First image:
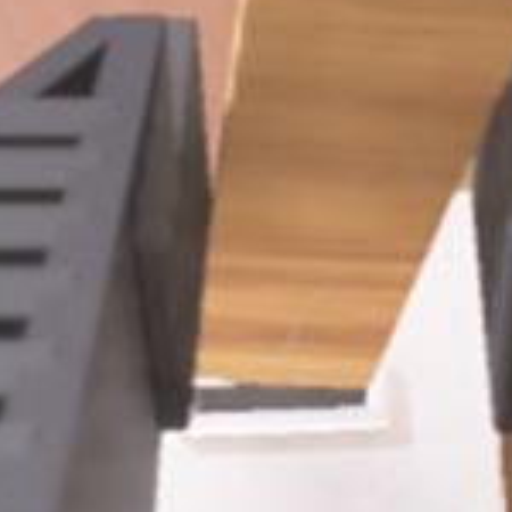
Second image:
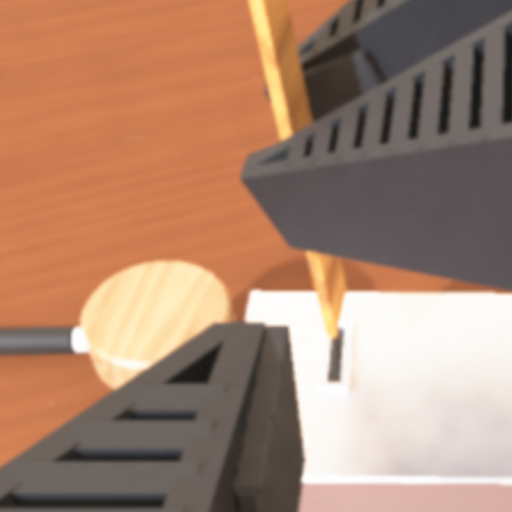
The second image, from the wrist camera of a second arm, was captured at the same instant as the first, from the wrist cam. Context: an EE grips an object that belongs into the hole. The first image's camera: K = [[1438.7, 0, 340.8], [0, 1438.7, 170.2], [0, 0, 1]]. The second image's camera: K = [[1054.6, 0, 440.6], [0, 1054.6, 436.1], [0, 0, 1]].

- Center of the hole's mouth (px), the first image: (281, 394)
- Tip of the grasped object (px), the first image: (280, 373)
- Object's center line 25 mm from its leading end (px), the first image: (314, 255)
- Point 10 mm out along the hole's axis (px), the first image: (277, 368)
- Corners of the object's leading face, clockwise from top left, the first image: (189, 357), (369, 366), (370, 389), (188, 380)
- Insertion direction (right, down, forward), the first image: [0.01, 0.40, 0.92]
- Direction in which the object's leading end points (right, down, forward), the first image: [-0.15, 0.50, 0.86]
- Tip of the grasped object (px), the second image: (336, 313)
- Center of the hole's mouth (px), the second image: (335, 351)
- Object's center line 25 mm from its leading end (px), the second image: (315, 216)
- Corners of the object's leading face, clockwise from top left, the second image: (336, 291), (346, 290), (336, 337), (326, 338)
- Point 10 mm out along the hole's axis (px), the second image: (332, 321)
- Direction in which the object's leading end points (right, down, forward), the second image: [0.11, 0.73, 0.68]
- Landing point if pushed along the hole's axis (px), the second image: (340, 350)
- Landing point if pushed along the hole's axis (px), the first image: (285, 405)
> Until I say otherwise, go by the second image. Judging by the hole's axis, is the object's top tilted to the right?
No
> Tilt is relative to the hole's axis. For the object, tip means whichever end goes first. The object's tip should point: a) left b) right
a
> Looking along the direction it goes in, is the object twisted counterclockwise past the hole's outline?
No.
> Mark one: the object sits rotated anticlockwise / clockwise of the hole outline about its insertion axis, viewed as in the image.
clockwise
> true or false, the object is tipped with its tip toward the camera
true
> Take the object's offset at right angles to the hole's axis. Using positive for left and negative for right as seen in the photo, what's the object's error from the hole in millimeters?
-1 mm
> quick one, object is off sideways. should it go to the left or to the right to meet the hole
to the left
